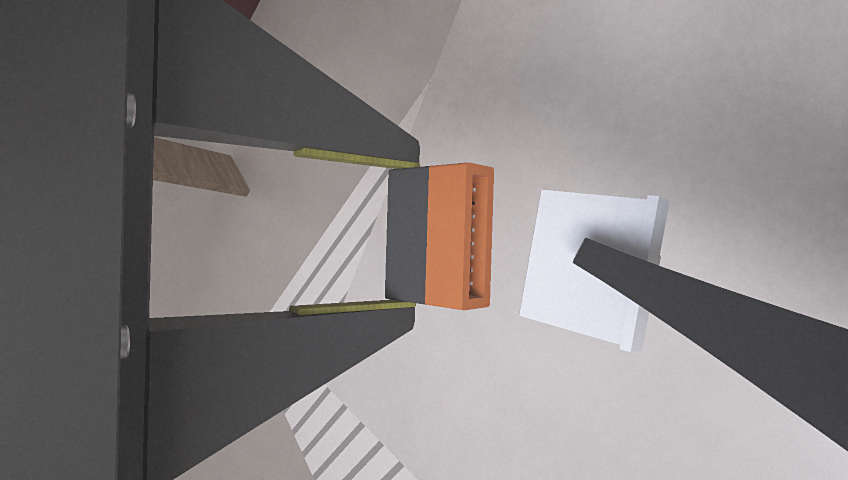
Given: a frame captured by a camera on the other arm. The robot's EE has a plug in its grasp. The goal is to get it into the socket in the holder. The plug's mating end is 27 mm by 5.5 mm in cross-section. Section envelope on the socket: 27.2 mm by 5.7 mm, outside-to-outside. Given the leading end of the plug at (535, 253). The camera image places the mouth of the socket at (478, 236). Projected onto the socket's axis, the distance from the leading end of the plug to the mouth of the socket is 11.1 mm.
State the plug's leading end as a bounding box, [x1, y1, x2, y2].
[518, 189, 552, 315]
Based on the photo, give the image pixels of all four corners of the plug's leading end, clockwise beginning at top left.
(540, 189), (552, 193), (531, 314), (518, 315)
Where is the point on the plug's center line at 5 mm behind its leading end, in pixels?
(556, 257)
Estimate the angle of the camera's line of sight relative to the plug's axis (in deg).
60°
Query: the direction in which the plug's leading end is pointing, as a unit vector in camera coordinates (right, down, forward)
[-0.72, -0.14, 0.68]
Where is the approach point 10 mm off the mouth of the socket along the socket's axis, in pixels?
(517, 238)
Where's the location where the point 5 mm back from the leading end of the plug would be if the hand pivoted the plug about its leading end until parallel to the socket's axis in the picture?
(557, 254)
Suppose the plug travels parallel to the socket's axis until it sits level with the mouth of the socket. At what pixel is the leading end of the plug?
(492, 251)
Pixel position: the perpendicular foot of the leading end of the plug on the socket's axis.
(522, 238)
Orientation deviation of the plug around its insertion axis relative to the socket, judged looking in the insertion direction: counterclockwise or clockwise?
clockwise
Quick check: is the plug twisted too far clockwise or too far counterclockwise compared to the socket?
clockwise
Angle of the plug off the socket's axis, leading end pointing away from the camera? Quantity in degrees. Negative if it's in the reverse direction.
1
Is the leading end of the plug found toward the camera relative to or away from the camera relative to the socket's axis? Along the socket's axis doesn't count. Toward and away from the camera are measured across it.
Away
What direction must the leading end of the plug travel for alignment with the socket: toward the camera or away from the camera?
Toward
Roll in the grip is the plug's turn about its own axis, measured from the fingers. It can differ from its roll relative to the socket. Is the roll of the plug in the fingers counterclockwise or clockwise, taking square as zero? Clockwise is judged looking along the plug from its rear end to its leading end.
Counterclockwise
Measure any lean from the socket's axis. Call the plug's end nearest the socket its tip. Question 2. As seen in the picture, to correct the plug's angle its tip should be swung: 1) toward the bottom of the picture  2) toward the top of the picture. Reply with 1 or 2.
1
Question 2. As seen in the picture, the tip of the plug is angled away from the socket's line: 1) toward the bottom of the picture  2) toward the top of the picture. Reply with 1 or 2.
2
